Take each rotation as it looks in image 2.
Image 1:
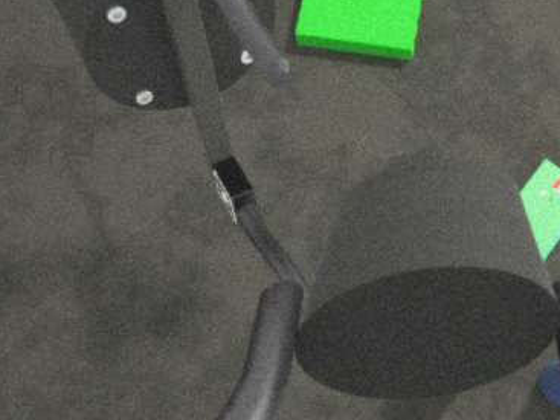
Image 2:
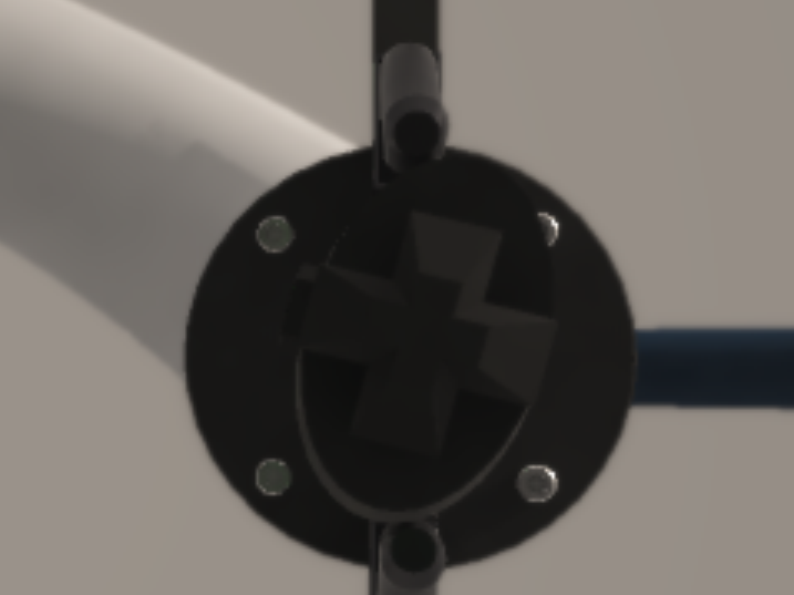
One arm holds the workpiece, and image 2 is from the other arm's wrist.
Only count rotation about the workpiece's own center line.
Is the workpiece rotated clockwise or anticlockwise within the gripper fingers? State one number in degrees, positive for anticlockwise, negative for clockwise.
-15
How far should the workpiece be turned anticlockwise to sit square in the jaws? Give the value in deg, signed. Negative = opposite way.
15
